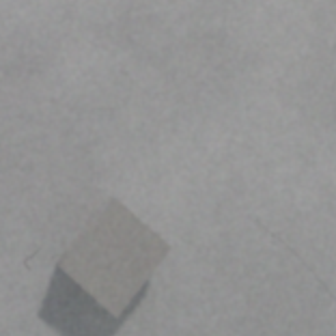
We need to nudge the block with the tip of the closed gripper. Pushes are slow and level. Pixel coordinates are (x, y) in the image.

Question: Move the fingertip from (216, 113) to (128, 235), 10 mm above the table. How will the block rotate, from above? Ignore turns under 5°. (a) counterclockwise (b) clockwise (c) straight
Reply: c
